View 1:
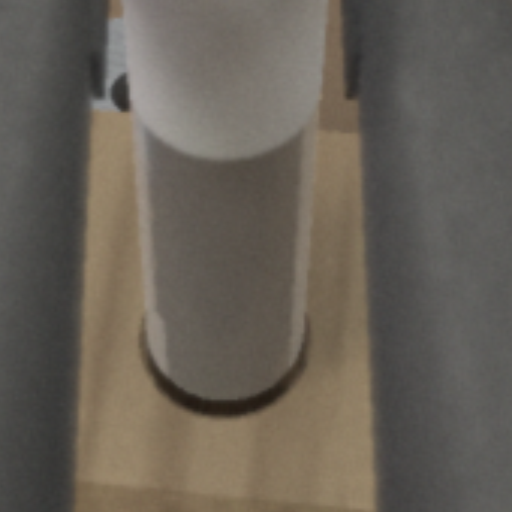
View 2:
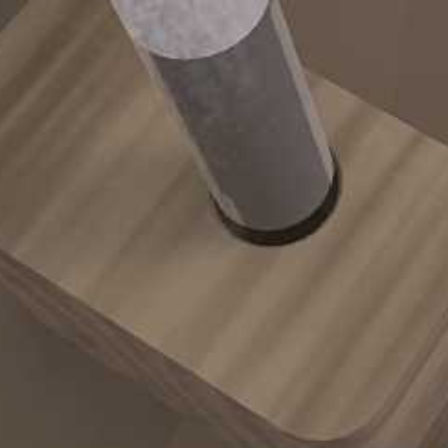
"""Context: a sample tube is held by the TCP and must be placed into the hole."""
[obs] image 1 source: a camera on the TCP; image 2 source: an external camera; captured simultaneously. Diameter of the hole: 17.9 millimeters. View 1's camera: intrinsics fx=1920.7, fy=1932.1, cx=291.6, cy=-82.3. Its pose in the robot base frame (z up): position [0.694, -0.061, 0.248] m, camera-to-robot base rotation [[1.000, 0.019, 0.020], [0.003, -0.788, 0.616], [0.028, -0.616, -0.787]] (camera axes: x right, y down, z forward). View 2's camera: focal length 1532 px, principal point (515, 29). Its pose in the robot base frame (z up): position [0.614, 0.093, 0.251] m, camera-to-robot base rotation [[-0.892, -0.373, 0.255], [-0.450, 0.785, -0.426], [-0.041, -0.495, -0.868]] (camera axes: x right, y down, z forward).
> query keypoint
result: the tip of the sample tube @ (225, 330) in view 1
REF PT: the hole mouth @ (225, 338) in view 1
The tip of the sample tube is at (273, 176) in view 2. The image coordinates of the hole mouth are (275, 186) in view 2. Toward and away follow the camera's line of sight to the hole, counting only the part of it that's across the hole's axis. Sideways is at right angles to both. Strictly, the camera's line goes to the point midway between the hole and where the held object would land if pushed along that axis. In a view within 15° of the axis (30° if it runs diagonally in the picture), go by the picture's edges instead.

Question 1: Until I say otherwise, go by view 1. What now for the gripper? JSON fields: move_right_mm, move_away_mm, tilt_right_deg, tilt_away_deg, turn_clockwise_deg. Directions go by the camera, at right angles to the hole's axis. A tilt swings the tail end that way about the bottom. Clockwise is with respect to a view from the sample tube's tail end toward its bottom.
{"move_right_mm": 0.0, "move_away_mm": 0.3, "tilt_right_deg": 0, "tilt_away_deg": 0, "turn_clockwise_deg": 0}
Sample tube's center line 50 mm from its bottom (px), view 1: (225, 77)
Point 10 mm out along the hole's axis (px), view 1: (225, 296)
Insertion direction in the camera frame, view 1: [-0.03, 0.62, 0.79]
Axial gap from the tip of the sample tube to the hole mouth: 2.6 mm
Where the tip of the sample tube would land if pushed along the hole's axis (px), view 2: (276, 184)
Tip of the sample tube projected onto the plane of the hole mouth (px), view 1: (225, 340)
